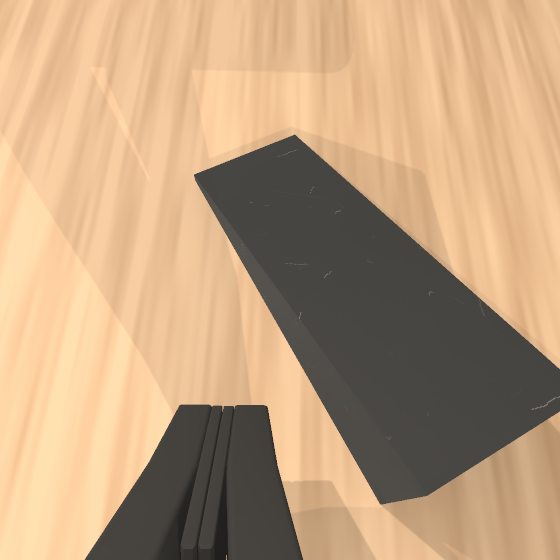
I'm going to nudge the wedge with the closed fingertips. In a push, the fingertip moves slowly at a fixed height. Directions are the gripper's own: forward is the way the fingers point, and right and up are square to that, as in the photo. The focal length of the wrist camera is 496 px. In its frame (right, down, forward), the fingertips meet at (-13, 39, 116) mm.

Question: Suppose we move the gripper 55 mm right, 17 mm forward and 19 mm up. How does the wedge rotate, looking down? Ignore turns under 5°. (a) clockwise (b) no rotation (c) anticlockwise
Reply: c
